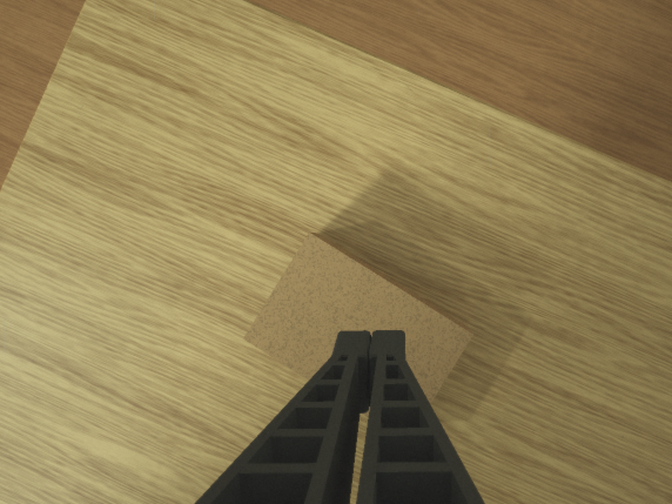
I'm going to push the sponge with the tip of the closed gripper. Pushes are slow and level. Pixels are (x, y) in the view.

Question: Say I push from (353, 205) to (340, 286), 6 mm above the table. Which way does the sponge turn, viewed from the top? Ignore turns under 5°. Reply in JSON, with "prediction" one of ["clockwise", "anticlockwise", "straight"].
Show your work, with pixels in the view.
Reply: In the view, it goes mostly down.
The center of mass is at (360, 332).
The push's line passes left of the center of mass.
Pushing down, left of the center of mass, turns it counterclockwise.
Answer: {"prediction": "anticlockwise"}
